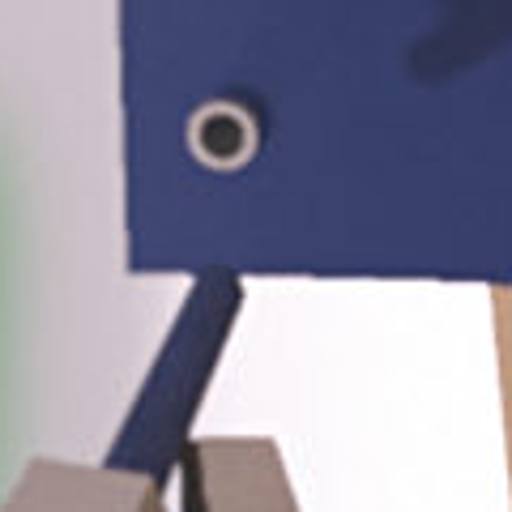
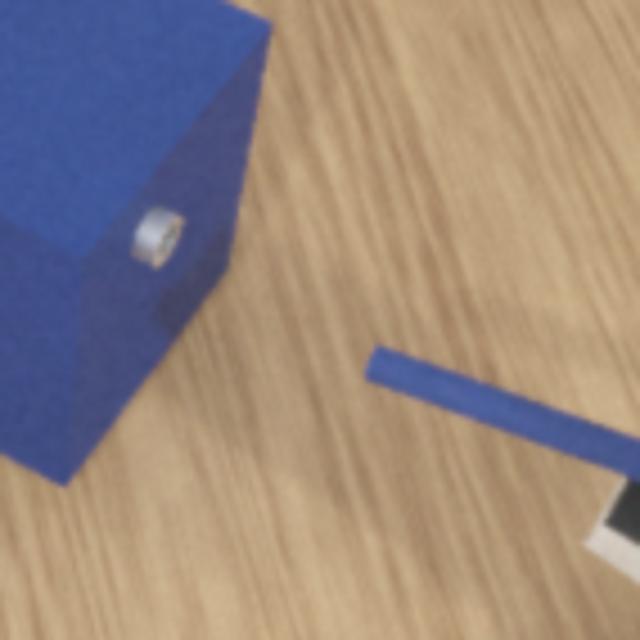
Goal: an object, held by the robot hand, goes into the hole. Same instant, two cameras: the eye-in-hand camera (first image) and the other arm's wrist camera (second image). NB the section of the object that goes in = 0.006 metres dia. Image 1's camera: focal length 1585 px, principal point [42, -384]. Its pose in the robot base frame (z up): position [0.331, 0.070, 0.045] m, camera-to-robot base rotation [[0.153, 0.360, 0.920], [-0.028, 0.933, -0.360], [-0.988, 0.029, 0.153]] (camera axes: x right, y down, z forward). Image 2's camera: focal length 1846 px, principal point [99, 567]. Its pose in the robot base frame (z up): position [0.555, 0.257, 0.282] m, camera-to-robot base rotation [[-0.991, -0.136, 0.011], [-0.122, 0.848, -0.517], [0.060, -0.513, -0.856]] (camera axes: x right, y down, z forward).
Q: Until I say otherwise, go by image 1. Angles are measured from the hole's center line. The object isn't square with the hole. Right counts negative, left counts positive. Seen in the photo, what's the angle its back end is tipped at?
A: 9°

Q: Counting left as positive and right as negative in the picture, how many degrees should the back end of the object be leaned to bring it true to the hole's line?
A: -9°

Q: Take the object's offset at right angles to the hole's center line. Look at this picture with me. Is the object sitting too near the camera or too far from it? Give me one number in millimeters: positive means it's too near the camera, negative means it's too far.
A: -2.4 mm

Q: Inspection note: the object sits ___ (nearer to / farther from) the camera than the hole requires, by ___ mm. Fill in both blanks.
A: Farther from, 2.4 mm

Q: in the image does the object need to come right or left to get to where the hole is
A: left
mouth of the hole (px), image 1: [222, 136]
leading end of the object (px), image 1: [219, 290]
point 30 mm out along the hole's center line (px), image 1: [211, 233]
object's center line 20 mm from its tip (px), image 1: [177, 382]
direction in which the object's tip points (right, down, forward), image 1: [0.31, -0.04, 0.95]
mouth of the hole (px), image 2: [167, 241]
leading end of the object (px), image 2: [373, 362]
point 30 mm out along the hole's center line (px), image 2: [333, 323]
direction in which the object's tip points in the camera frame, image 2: [-0.86, -0.37, 0.35]
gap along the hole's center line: 38.5 mm
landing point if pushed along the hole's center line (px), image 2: [159, 256]
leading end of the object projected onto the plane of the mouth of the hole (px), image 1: [231, 154]
